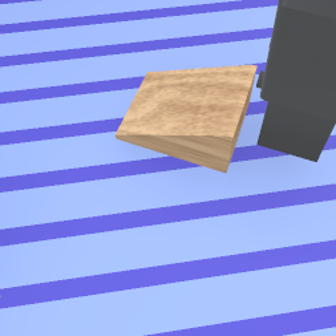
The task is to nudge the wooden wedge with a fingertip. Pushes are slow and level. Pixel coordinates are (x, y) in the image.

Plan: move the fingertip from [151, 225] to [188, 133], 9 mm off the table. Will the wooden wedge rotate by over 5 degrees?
No.
